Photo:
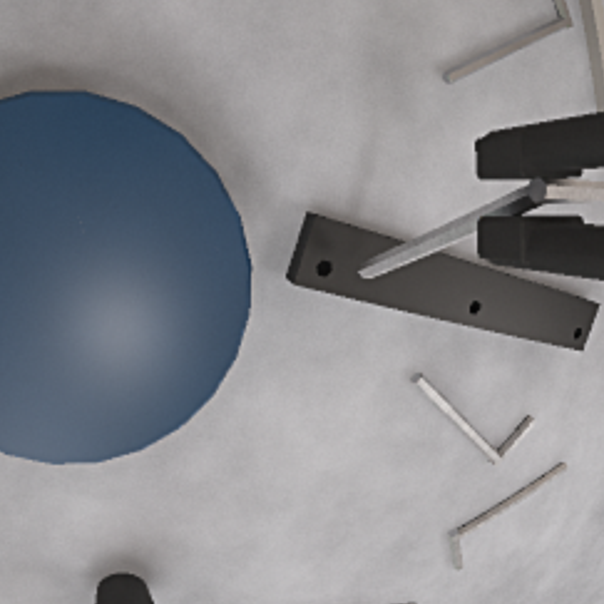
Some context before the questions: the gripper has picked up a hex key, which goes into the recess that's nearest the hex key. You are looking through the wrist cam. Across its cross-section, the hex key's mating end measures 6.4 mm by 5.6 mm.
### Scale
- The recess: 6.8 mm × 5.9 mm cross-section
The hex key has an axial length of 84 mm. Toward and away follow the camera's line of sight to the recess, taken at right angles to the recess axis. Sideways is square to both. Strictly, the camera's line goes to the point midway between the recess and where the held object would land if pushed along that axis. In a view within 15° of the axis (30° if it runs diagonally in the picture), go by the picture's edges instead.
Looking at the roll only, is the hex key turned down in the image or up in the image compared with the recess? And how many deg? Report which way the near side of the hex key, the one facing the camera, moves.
Can't tell exactly from this view: somewhere between 8° up and 29° down. A closer look or another angle would help.

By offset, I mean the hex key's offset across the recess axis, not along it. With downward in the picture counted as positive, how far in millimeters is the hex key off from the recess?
-6.7 mm

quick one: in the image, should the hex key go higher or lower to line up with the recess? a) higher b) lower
b

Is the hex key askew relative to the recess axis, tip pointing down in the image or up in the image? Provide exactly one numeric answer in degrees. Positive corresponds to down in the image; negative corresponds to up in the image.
28

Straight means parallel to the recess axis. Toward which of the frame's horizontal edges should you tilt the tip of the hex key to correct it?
Toward the top edge

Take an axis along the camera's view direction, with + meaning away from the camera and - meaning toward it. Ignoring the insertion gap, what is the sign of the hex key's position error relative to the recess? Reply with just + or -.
+

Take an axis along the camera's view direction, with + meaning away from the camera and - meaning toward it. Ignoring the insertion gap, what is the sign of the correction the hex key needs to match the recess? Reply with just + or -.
-

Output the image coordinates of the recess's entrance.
[324, 268]

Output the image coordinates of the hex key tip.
[365, 271]

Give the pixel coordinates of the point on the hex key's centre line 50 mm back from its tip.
[462, 228]

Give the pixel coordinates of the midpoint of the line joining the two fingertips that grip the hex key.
[508, 197]

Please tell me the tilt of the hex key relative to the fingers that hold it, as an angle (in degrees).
22°

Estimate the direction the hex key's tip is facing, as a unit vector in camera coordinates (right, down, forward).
[-0.45, 0.30, 0.84]

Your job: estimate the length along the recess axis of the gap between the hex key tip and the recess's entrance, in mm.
11.6 mm

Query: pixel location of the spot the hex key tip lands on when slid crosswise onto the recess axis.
[337, 276]

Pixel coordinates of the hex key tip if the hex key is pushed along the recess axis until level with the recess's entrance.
[351, 263]

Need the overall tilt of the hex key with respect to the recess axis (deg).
29°
